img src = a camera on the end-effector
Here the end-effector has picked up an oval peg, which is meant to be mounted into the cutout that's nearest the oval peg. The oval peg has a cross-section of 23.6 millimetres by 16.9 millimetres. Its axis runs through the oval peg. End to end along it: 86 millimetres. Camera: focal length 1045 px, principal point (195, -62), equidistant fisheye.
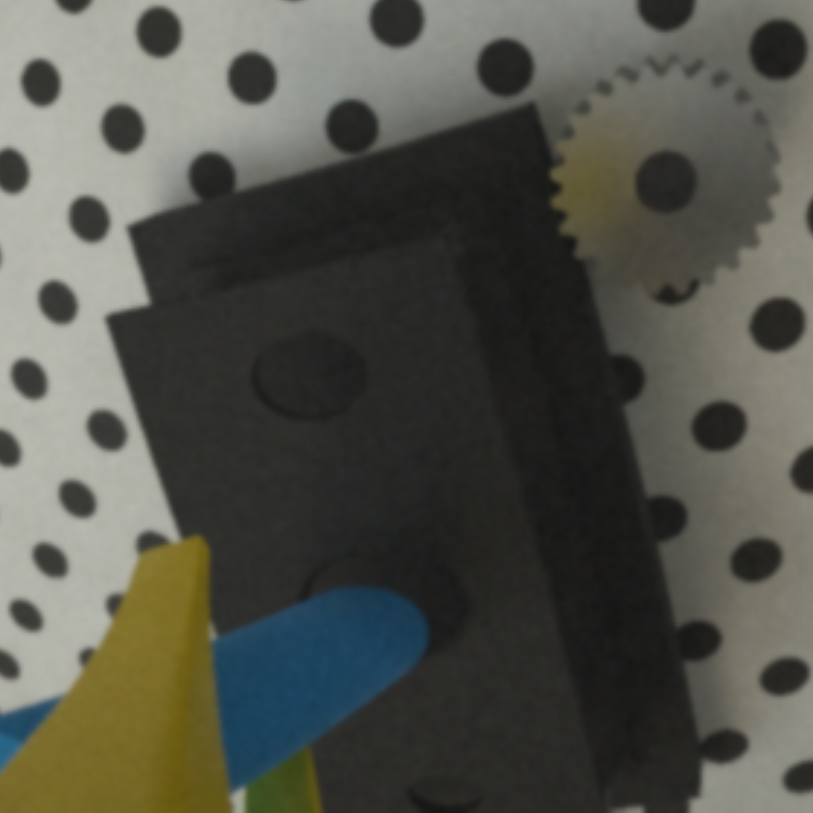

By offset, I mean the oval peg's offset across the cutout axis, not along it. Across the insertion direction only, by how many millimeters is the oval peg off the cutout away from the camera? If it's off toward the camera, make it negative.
+4.0 mm

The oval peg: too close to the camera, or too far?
Too far

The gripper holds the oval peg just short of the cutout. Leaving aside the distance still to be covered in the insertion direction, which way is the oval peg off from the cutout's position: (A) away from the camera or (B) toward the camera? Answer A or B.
A

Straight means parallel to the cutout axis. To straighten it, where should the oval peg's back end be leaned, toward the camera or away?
It should be leaned away from the camera.

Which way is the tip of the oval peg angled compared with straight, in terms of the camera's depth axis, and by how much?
Away from the camera, 18°

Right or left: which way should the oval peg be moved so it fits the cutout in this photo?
right

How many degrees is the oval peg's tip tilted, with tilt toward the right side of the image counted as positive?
12°

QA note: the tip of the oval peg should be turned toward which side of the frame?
Left
